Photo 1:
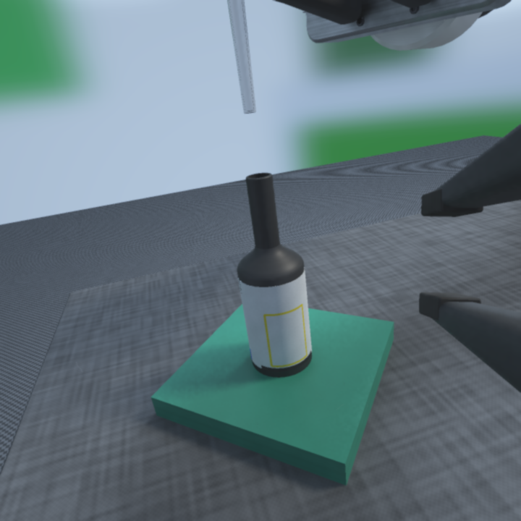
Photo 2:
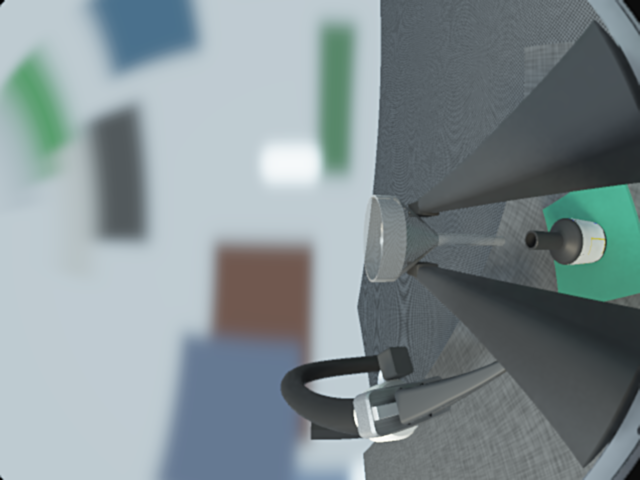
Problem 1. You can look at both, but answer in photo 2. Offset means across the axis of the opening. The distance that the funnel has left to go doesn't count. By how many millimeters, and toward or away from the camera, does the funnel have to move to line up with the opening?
1.1 mm toward the camera.
